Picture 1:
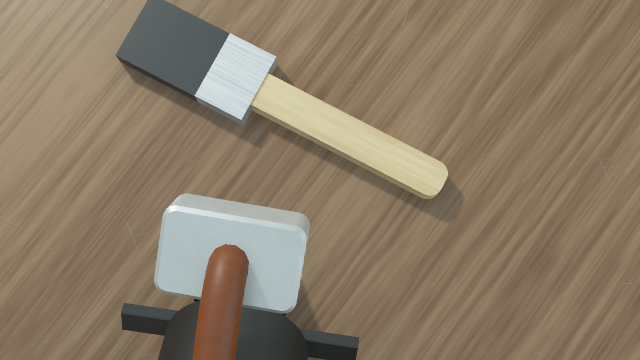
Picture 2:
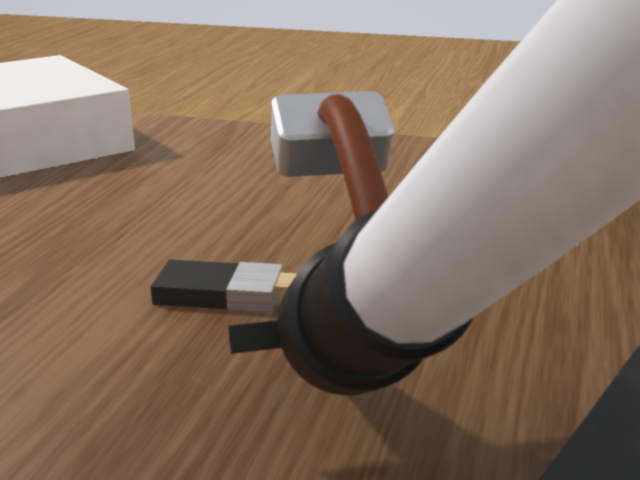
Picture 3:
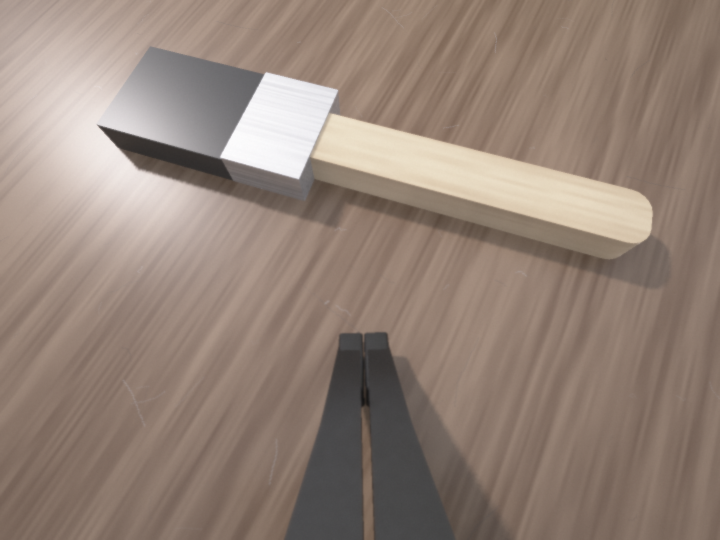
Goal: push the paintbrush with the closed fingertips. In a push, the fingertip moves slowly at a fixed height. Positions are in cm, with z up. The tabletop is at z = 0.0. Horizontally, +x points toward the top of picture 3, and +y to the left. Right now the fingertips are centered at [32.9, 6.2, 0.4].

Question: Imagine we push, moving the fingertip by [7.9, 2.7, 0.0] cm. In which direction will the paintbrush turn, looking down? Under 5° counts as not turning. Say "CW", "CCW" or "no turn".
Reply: CW

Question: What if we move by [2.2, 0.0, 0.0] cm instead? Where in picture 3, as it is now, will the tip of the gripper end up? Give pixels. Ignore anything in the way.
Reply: [363, 268]

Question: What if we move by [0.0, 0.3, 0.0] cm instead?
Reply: [352, 341]

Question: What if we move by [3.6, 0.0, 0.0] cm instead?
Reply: [363, 224]

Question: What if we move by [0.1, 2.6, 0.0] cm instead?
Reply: [271, 336]
